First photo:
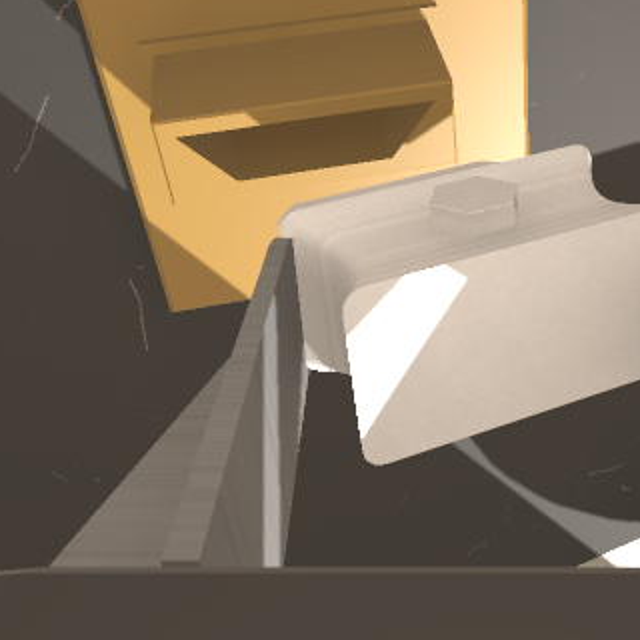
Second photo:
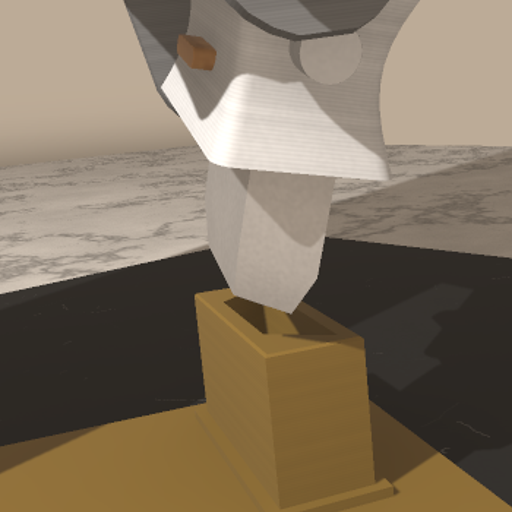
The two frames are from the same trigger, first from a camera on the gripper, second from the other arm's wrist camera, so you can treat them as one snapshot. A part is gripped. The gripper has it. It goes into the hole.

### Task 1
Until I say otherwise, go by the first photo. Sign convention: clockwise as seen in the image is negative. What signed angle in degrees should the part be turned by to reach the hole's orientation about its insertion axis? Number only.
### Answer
2.4
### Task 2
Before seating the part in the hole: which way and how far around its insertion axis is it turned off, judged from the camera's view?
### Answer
clockwise 2.4°
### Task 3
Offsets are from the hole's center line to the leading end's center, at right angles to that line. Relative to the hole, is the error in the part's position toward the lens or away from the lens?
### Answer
Away from the lens
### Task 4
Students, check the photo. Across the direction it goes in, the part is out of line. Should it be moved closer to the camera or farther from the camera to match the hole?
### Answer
Closer
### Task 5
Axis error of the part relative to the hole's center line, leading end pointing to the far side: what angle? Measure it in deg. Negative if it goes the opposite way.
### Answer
9.5
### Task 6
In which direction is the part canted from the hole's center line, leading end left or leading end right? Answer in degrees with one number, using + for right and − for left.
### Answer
-14.5
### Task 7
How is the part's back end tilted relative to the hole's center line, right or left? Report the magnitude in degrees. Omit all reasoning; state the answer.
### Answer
right, 14.5°
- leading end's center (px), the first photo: (391, 202)
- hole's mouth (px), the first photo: (311, 144)
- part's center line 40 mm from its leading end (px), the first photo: (511, 313)
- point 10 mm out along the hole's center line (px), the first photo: (318, 179)
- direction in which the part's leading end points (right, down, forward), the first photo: [-0.44, -0.42, 0.80]
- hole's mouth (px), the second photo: (268, 312)
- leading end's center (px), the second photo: (242, 269)
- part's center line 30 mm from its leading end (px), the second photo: (273, 67)
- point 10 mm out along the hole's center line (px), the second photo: (262, 251)
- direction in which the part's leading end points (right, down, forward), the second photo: [-0.19, 0.93, 0.31]
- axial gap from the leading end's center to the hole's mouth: 10 mm
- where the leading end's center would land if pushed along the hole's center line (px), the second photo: (249, 333)
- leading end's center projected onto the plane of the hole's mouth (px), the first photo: (382, 168)
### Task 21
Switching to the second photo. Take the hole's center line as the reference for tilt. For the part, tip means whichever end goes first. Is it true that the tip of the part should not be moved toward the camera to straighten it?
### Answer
No
